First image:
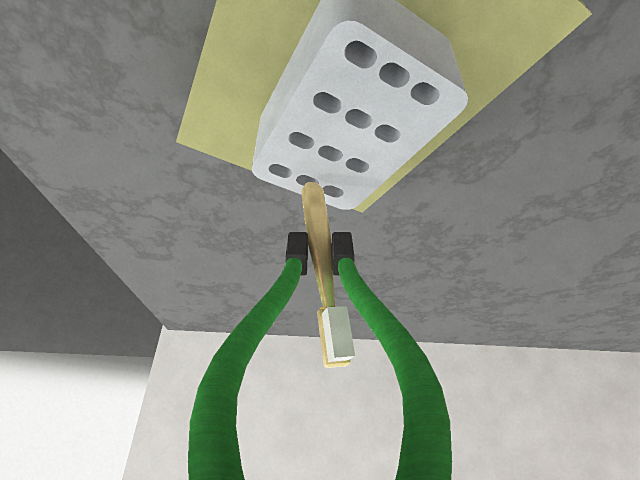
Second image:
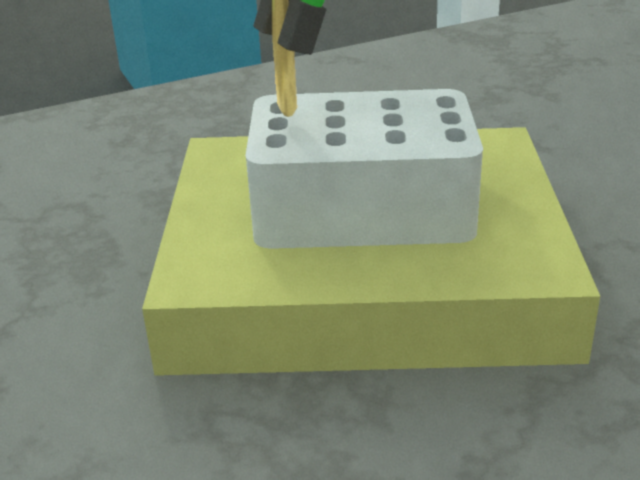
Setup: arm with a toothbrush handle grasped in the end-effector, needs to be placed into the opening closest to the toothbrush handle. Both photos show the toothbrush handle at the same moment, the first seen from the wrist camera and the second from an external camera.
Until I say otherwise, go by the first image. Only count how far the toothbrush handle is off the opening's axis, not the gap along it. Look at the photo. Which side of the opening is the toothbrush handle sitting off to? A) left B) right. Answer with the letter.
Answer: B
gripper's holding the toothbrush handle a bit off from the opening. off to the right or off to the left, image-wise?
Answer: to the right
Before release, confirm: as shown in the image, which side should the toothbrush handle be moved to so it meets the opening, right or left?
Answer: Left
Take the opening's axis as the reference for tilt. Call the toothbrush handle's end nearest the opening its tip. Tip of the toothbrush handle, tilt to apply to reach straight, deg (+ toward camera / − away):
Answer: -4°
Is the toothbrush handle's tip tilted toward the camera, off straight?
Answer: Yes.
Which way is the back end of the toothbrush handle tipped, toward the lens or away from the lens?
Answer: Away from the lens
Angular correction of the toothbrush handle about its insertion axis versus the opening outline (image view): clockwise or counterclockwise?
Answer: clockwise
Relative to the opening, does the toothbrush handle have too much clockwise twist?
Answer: No.
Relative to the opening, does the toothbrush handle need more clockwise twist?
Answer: Yes.
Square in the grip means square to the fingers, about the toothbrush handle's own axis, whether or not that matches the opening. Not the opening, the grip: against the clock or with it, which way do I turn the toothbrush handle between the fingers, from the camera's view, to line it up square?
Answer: against
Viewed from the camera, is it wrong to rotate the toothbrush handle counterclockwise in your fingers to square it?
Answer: No
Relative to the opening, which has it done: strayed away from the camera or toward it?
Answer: toward
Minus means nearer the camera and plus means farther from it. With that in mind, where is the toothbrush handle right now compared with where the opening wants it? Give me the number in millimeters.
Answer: -4.0 mm
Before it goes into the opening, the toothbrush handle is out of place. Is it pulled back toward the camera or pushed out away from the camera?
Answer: Pulled back
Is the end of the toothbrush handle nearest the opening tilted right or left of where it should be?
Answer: left
